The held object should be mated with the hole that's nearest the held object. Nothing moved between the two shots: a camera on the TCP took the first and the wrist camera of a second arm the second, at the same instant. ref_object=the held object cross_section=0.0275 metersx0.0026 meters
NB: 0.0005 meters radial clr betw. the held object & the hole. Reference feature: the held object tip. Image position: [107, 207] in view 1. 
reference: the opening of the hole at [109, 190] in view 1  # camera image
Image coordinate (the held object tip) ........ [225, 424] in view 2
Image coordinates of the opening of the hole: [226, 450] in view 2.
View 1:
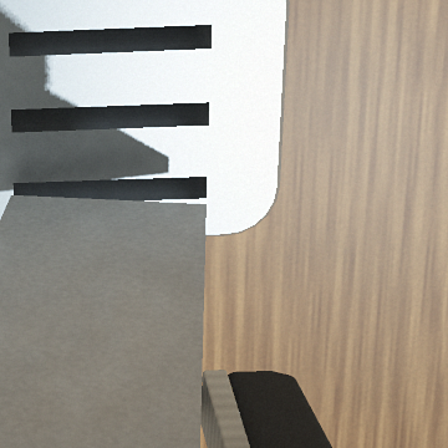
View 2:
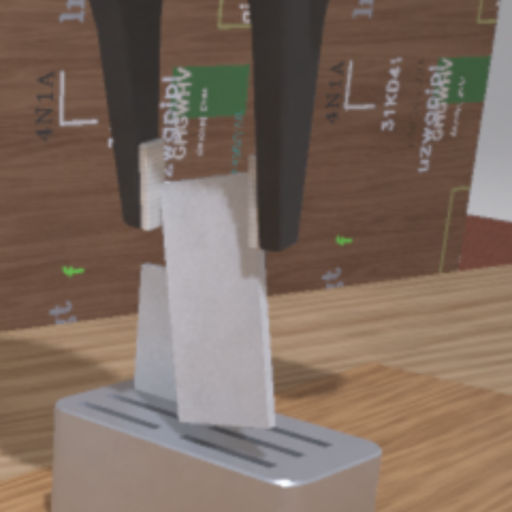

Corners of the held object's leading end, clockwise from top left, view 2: [179, 422], [185, 420], [275, 426], [268, 429]

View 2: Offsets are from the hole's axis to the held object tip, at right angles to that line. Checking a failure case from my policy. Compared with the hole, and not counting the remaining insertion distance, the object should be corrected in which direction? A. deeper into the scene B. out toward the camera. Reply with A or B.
B

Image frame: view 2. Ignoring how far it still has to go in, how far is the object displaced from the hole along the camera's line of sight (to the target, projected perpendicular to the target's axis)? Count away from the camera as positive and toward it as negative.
+1 mm
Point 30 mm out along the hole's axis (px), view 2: [237, 335]
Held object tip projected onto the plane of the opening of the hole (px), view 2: [223, 449]
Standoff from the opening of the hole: 7 mm

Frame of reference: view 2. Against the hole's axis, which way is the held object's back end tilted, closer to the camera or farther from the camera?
Farther

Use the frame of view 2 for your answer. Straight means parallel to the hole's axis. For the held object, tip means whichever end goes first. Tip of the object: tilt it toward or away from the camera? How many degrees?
Away, 7°
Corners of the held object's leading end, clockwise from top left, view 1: [11, 194], [206, 203], [206, 220], [11, 211]
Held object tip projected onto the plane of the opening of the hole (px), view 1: [102, 189]
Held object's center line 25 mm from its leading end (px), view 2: [218, 325]

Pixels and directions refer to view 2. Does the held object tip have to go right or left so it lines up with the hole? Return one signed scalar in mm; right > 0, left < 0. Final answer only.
1

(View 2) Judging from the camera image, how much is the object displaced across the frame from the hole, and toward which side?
1 mm toward the left
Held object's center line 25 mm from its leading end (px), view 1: [88, 289]

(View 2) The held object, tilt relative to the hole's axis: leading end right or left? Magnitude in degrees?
9° right
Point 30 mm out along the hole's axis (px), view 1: [137, 287]

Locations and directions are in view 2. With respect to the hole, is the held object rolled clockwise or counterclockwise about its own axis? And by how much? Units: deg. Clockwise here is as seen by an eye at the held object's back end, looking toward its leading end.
0°

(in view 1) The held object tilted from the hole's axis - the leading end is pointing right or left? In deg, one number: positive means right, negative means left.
11

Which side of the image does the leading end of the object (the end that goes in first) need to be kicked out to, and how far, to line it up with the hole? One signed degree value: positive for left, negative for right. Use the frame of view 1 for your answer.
11°
